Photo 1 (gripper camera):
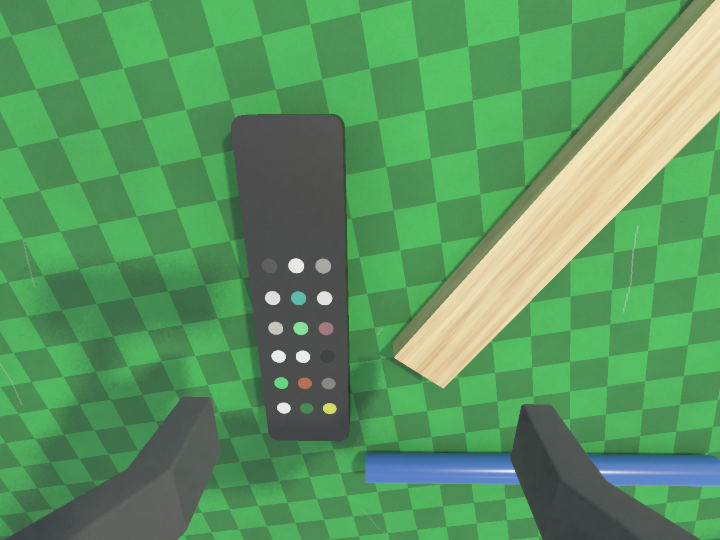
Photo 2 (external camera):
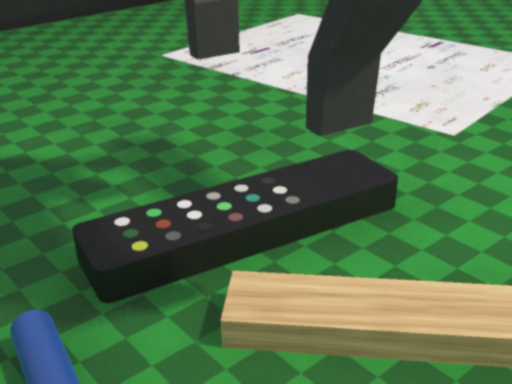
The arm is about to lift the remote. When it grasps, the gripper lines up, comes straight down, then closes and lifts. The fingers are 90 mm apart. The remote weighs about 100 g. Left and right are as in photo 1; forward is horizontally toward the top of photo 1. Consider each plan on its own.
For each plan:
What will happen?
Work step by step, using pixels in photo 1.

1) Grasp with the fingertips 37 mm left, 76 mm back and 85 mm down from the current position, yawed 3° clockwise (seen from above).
Open fingertips: (224, 413) and (380, 423)
Their height above the table: 3 mm
Way in: clear.
The fingers overlap it by 14 mm from their tips.
Width at the pads: 43 mm
Once gripped, the pads press on it head-on.
Weight: about 100 g
Center of mass: (302, 297), 79 mm horizontally from the middle of where it's gripped
The pads can hold that.
Answer: It's held firmly, and lifts cleanly.

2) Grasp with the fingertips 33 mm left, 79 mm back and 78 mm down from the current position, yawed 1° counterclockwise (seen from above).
Open fingertips: (228, 432) and (388, 433)
Their height above the table: 11 mm
Way in: clear.
The fingers overlap it by 7 mm from their tips.
Width at the pads: 42 mm
Once gripped, the pads press on it head-on.
Weight: about 100 g
Center of mass: (302, 297), 79 mm horizontally from the middle of where it's gripped
The pads can hold that.
Answer: It's held firmly, and lifts cleanly.

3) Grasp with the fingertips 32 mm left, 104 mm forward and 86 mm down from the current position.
Open fingertips: (179, 68) and (401, 70)
Their height above the table: 2 mm
Way in: clear.
Between the pads: nothing. They close 6 mm to the side of it.
Answer: The fingers miss it, and close on air.

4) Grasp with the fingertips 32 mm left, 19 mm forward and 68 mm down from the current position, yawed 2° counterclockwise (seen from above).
Open fingertips: (195, 282) and (396, 279)
Their height above the table: 20 mm
Way in: clear.
Between the pads: nothing. They close 2 mm short of it.
Answer: The fingers miss it, and close on air.

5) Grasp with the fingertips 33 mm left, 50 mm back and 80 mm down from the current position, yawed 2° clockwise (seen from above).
Open fingertips: (221, 383) and (387, 392)
Their height above the table: 8 mm
Way in: clear.
The fingers overlap it by 10 mm from their tips.
Width at the pads: 43 mm
Once gripped, the pads press on it head-on.
Weight: about 100 g
Center of mass: (302, 297), 55 mm horizontally from the middle of where it's gripped
The pads can hold that.
Answer: It's held firmly, and lifts cleanly.

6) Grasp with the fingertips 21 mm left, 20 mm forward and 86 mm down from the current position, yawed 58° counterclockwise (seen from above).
Open fingertips: (280, 332) and (373, 185)
Their height above the table: 3 mm
Way in: a finger hits the remote at (293, 358).
Answer: A finger hits the remote on the way in.
